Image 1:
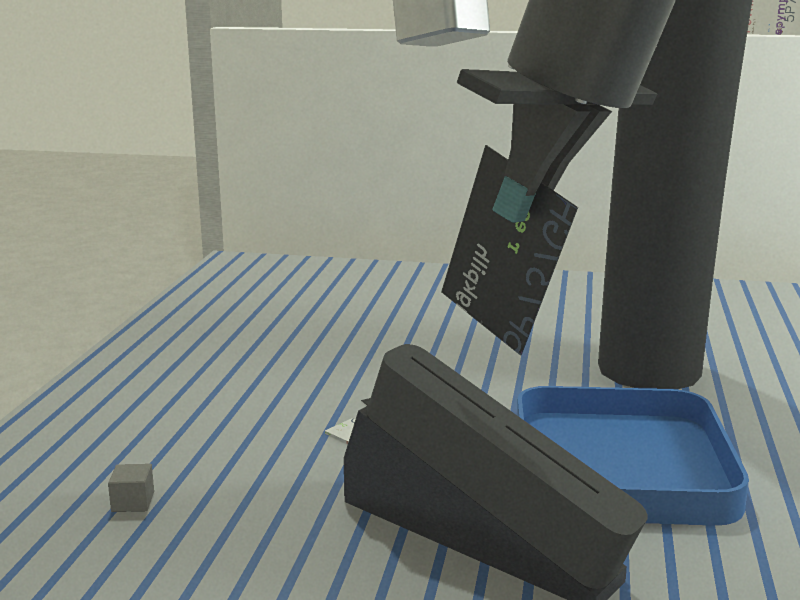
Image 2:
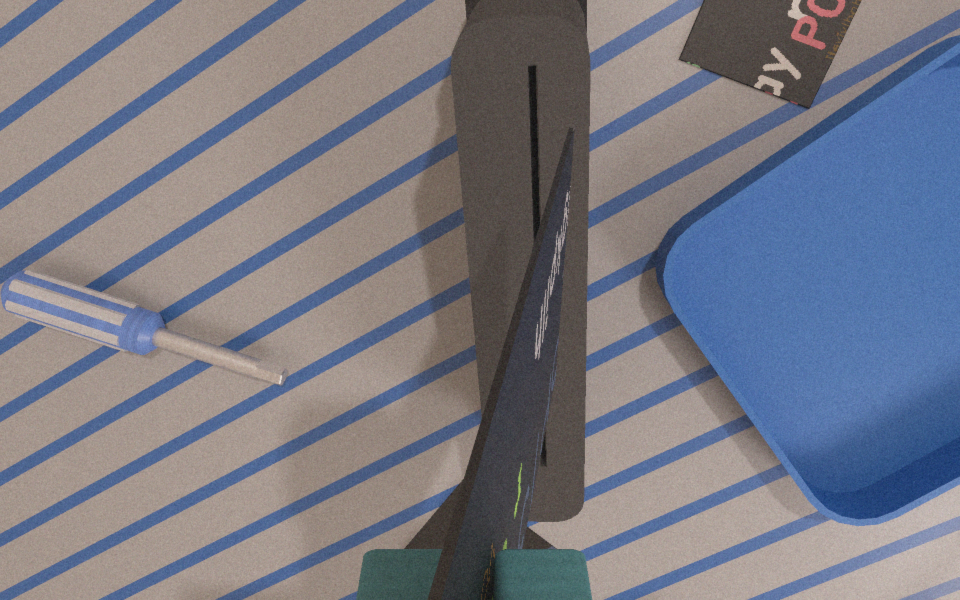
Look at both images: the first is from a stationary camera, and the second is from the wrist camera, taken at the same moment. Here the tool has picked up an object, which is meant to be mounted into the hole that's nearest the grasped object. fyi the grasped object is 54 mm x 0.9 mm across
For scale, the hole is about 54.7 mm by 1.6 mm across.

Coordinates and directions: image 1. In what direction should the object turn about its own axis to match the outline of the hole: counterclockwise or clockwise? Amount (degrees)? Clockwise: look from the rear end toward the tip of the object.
counterclockwise, 4.1°

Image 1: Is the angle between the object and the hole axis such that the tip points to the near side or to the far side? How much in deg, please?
far side, 7.1°

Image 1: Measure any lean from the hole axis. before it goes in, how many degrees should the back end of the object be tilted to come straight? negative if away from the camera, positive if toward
-7.1°

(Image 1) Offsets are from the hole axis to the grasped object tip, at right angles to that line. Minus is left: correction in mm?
-2 mm

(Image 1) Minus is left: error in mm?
2 mm

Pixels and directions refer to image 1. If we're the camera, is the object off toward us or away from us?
away from us

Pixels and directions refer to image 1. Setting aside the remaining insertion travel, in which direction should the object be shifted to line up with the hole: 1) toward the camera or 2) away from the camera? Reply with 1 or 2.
1

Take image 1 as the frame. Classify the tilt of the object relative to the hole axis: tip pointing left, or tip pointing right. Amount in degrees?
right, 1.3°

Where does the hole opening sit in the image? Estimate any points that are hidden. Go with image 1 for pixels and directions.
[451, 386]

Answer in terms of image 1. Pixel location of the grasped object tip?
[480, 323]

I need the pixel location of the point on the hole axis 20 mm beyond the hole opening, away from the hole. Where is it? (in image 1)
[463, 354]

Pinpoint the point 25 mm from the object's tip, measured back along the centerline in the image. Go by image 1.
[493, 283]

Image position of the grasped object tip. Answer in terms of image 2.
[561, 266]

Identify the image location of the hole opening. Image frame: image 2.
[535, 187]

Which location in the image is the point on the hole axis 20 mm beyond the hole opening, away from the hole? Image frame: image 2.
[532, 226]

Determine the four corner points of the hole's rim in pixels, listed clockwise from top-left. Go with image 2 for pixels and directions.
[528, 69], [535, 69], [541, 286], [534, 286]

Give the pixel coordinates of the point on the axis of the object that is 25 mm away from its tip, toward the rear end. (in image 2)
[542, 350]

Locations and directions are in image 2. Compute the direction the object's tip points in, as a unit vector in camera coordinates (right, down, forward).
[0.22, -0.56, 0.80]

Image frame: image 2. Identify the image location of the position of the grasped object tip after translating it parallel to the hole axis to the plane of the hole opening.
[561, 185]

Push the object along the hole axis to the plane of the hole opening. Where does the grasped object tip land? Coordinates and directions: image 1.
[458, 382]
